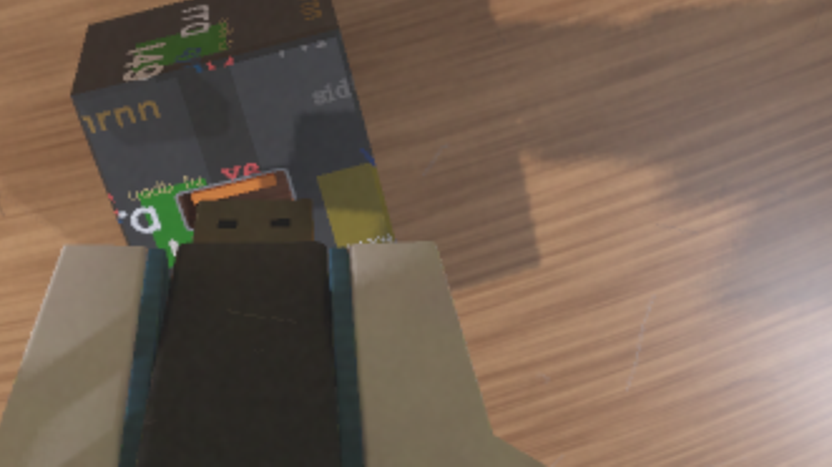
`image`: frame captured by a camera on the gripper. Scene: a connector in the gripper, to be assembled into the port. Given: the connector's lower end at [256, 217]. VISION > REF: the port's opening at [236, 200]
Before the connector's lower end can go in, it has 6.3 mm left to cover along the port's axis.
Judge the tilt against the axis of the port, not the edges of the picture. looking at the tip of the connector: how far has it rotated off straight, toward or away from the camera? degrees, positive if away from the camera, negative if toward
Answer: +5°

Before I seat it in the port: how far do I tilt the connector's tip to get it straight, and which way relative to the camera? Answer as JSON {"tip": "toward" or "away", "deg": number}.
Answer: {"tip": "toward", "deg": 5}

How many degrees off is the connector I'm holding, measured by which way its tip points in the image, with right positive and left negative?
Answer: 4°

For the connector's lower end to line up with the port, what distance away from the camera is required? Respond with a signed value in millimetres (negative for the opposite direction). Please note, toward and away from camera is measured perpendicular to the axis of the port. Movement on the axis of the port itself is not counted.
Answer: 1.6

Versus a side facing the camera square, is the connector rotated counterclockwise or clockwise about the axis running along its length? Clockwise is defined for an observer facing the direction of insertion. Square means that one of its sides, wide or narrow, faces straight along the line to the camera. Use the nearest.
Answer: counterclockwise

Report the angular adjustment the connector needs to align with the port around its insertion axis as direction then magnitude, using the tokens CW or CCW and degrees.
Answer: CCW 13

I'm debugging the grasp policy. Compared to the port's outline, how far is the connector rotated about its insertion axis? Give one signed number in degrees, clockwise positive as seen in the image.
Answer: 13°
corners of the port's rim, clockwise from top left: [176, 195], [284, 169], [295, 204], [189, 229]
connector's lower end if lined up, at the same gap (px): [237, 230]
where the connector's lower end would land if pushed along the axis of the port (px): [253, 187]
